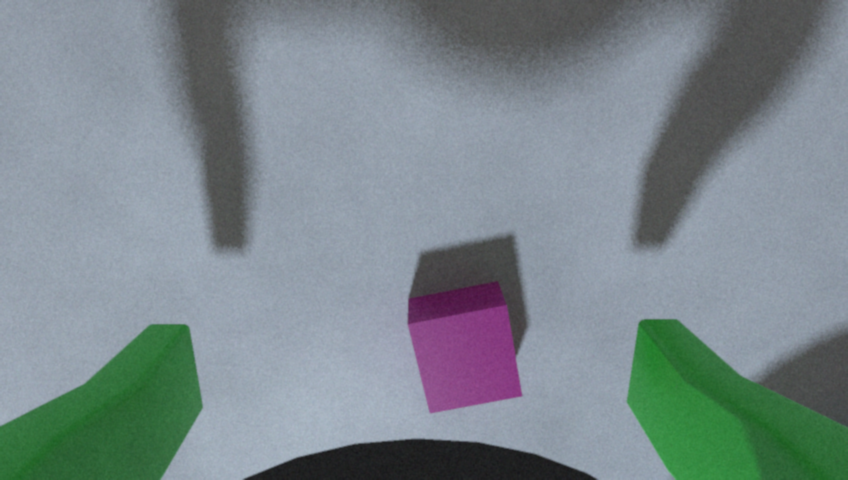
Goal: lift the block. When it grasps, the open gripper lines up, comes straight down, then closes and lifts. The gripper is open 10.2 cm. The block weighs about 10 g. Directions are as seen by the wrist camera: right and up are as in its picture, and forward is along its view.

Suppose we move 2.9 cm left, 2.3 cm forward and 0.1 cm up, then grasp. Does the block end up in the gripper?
No
